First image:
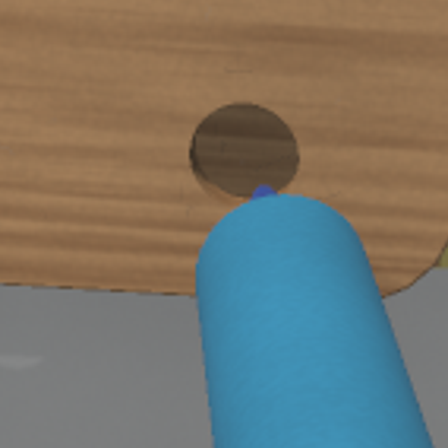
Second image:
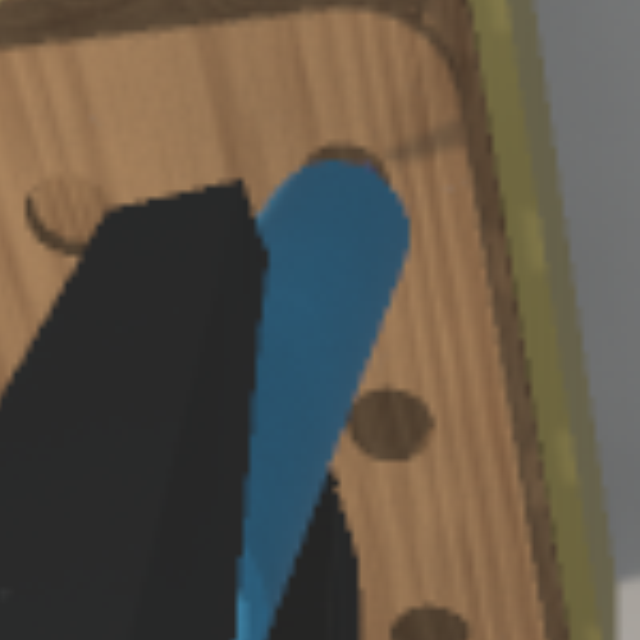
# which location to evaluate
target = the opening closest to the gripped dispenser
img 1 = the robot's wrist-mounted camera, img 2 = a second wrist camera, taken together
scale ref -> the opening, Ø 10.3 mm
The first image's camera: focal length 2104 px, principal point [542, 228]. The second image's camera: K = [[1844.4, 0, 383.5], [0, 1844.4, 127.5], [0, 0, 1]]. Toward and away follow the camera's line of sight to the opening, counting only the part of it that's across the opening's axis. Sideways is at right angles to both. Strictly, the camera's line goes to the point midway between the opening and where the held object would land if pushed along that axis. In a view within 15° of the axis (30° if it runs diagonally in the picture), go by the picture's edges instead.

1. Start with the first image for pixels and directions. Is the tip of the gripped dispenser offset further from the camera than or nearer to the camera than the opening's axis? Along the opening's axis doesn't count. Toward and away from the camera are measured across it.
further
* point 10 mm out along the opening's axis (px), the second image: [333, 227]
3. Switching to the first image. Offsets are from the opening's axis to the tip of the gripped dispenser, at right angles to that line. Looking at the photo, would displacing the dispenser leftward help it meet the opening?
Yes
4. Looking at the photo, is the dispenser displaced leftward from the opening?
No
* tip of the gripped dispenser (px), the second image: [367, 172]
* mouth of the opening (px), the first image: [244, 156]
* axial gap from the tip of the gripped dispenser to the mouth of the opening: 1.6 mm
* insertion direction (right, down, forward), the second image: [0.09, -0.42, 0.90]
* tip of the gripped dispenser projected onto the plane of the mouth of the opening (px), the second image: [368, 165]
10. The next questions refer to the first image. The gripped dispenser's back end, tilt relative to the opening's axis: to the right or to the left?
right
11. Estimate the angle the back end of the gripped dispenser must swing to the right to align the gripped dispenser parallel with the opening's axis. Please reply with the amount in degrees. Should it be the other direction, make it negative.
-10.3
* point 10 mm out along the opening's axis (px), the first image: [229, 187]
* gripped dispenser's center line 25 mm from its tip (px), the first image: [284, 285]
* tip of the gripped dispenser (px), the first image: [263, 195]
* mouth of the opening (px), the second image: [344, 185]
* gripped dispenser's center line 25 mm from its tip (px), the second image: [332, 239]
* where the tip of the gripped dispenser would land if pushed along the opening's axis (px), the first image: [266, 190]
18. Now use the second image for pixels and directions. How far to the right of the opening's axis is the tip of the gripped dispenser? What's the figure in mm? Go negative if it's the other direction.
2.1
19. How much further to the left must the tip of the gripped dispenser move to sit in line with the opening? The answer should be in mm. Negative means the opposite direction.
2.1
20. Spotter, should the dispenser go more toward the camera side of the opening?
No
